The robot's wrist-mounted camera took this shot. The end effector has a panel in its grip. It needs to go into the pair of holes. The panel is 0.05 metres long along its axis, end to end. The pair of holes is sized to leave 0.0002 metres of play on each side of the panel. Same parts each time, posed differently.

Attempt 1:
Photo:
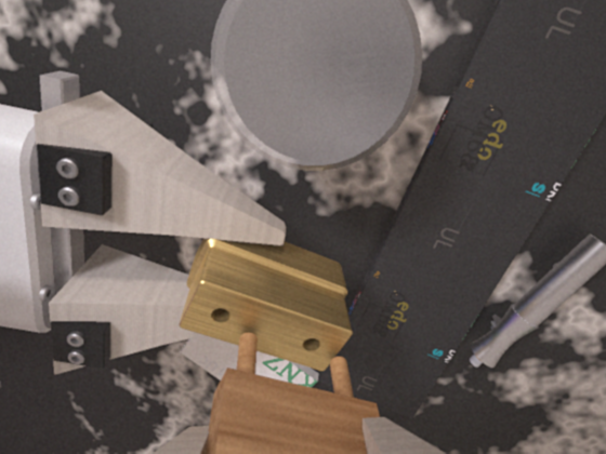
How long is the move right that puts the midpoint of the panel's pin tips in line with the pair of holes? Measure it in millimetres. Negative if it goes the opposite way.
-8

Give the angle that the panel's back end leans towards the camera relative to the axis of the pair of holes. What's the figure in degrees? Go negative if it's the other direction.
-0.1

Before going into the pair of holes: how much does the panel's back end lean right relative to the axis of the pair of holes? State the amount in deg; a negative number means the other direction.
0.1
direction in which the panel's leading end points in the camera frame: [-0.05, -0.45, 0.89]
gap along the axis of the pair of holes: 1 mm

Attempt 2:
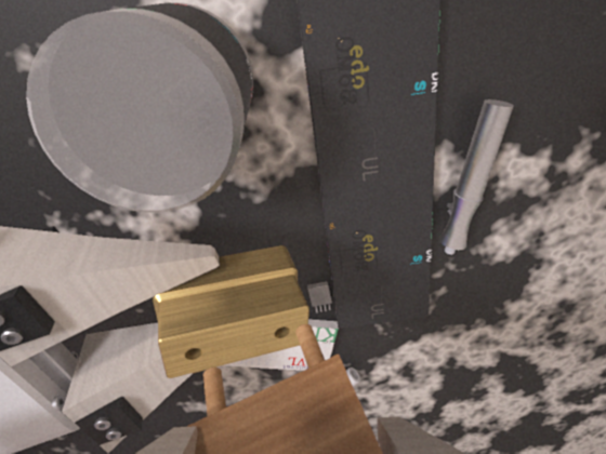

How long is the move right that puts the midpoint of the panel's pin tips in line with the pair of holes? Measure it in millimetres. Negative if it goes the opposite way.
-5

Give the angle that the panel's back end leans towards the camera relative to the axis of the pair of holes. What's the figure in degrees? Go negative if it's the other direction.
0.2

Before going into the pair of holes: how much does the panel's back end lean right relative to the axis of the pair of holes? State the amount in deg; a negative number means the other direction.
-0.9
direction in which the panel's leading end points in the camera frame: [-0.28, -0.48, 0.83]
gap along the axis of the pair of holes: 11 mm
